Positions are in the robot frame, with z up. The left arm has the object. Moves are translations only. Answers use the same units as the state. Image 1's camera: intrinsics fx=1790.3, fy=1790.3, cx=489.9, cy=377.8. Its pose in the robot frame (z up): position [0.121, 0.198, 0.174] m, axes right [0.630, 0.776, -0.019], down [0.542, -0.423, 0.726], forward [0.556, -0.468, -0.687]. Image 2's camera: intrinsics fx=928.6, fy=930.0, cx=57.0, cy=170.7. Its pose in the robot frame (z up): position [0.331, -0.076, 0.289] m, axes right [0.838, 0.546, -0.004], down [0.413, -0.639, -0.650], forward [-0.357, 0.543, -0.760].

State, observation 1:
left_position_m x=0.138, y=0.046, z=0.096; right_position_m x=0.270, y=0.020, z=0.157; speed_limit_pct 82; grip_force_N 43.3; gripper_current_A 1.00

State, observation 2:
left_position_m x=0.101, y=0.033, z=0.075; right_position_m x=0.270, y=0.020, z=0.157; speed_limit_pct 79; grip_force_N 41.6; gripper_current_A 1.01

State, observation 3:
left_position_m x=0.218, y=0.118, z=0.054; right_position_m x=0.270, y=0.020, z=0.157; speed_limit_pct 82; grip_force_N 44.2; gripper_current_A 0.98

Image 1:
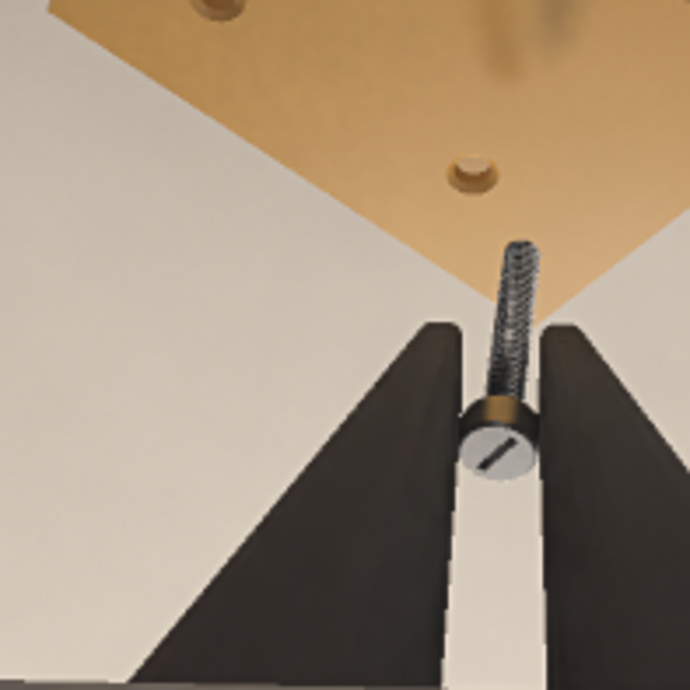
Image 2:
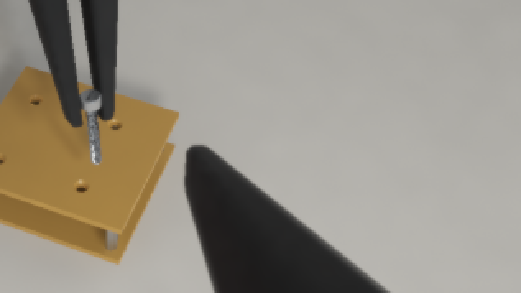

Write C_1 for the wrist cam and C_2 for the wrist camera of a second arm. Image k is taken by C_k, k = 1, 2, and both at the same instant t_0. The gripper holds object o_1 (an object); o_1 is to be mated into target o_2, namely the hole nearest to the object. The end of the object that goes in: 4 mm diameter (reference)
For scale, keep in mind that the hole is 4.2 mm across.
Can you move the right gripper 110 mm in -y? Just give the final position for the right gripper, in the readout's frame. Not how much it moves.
x=0.270, y=-0.090, z=0.157
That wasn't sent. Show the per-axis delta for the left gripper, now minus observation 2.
x=0.117, y=0.085, z=-0.021
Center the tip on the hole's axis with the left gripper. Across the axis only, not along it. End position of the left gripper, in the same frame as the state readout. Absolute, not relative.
x=0.214, y=0.114, z=0.054
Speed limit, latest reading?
82%
